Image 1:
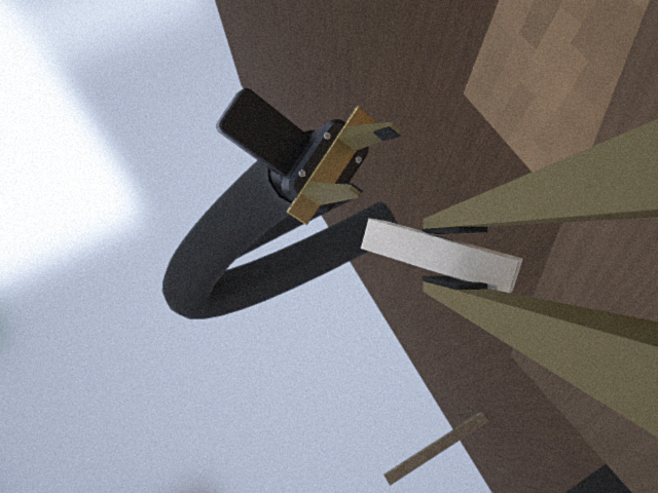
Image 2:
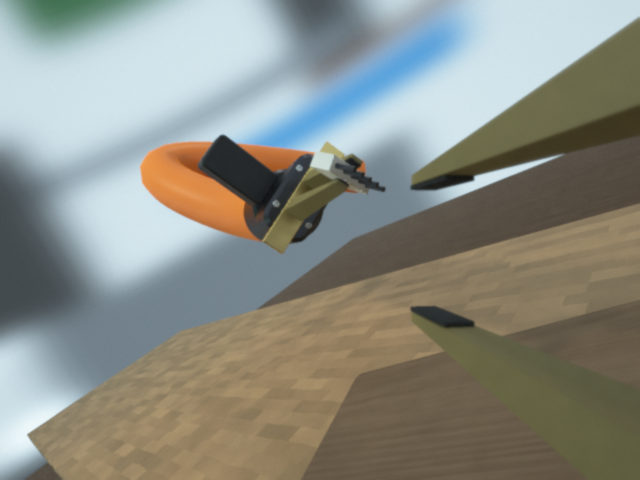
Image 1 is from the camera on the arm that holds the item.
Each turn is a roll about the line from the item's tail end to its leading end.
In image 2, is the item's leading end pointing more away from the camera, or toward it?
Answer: toward
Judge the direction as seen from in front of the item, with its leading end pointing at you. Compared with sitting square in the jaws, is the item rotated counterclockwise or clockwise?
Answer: counterclockwise
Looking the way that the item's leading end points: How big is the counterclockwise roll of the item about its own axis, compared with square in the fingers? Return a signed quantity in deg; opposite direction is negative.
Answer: -16
